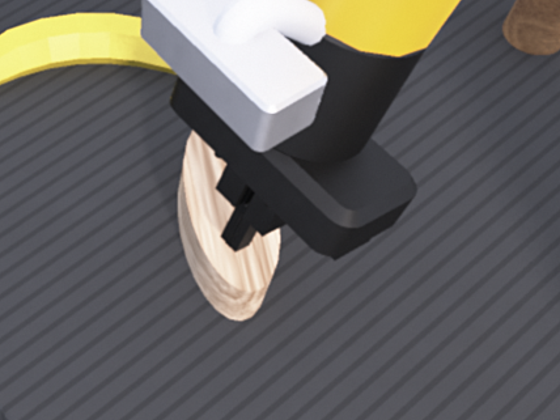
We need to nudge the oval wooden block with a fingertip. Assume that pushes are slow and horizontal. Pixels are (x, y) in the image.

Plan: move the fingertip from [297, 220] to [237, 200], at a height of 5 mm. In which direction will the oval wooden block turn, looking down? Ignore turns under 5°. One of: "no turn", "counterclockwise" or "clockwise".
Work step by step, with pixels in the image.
In the image, it goes mostly left.
The center of mass is at [226, 215]. Projected to the push's height, it's at [223, 225].
The push's line passes above the center of mass.
Pushing left, above the center of mass, turns it counterclockwise.
Answer: counterclockwise
